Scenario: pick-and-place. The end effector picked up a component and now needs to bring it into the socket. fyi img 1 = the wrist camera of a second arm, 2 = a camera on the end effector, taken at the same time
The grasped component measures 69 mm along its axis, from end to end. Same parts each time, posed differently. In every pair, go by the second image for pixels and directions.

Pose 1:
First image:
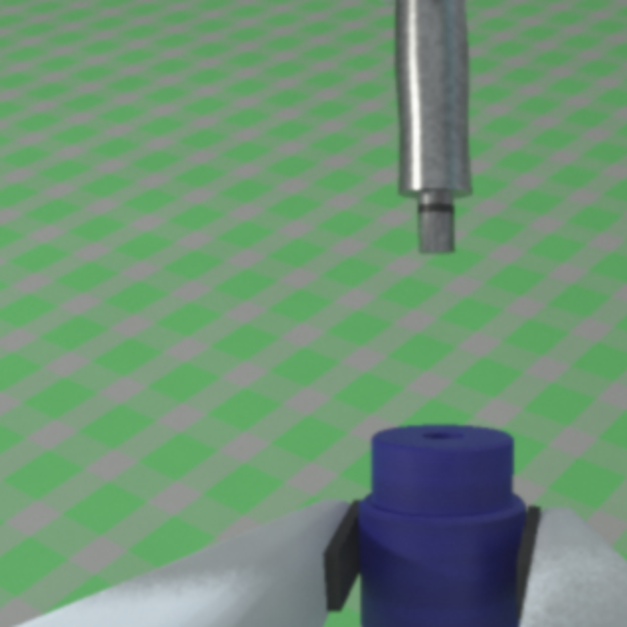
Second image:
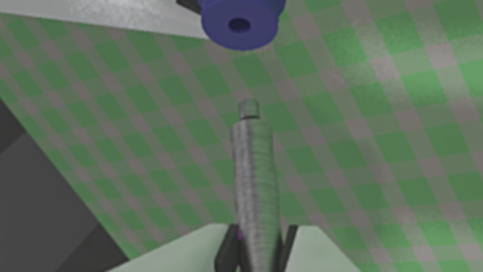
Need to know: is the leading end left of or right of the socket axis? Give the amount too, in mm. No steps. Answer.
2.9 mm right
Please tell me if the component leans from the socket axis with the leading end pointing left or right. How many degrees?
7° left

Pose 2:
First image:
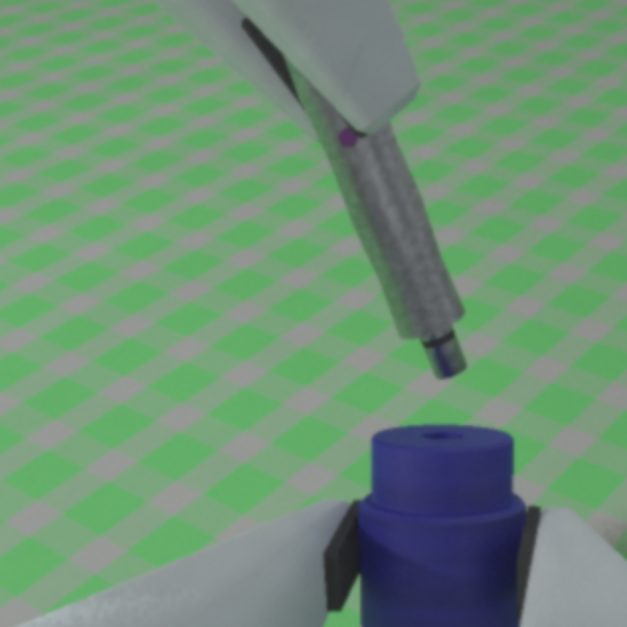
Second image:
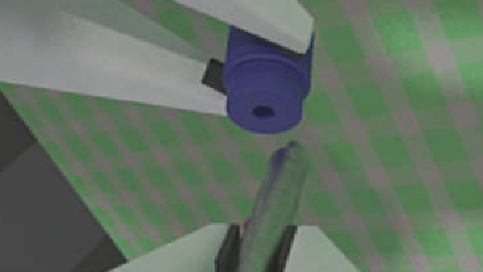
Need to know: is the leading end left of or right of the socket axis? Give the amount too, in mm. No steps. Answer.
7.2 mm right
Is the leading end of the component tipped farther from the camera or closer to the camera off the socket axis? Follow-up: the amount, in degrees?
24° farther
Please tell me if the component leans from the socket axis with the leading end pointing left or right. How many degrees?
8° right

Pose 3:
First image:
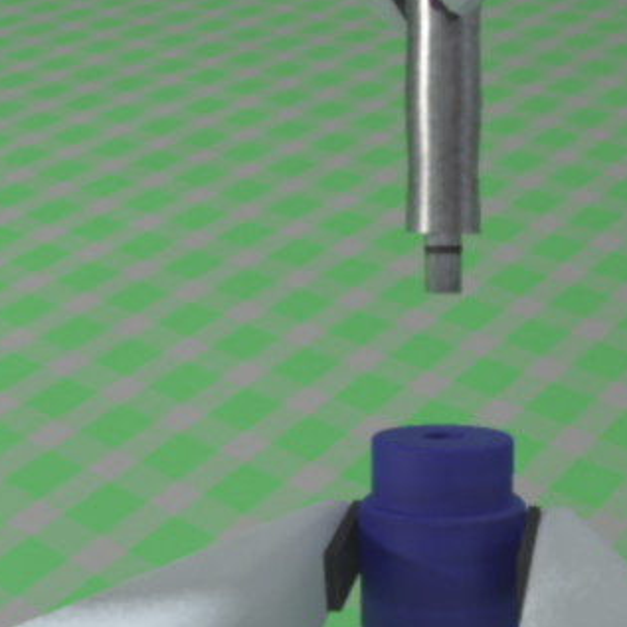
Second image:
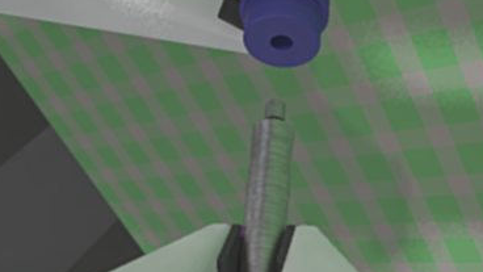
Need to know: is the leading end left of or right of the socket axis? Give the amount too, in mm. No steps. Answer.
0.0 mm
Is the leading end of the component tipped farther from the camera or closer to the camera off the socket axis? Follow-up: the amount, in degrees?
0°
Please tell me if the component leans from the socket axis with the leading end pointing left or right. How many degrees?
0°

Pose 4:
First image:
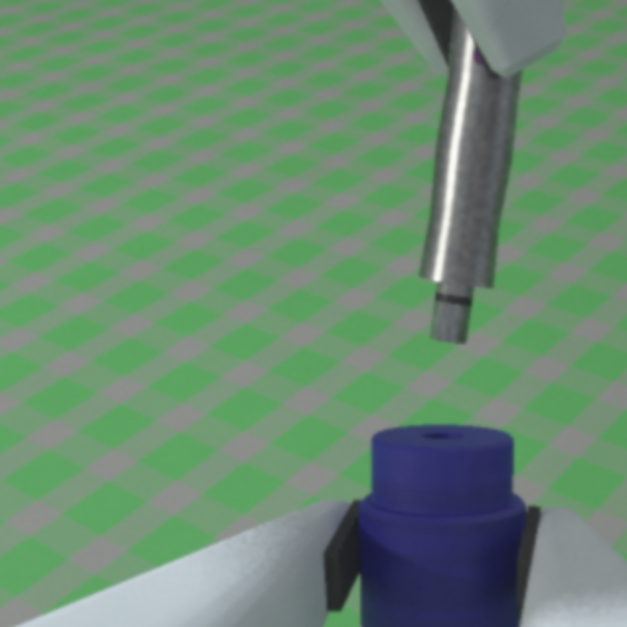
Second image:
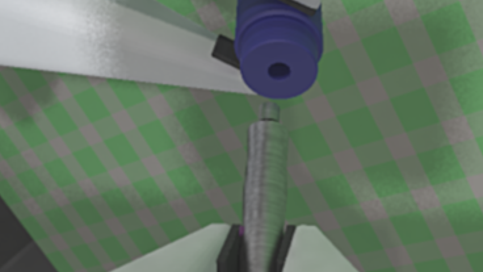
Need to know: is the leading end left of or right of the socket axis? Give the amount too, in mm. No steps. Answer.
1.9 mm left
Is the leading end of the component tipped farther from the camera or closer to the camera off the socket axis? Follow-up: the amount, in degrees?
8° closer
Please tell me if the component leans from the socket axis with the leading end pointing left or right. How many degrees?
2° right
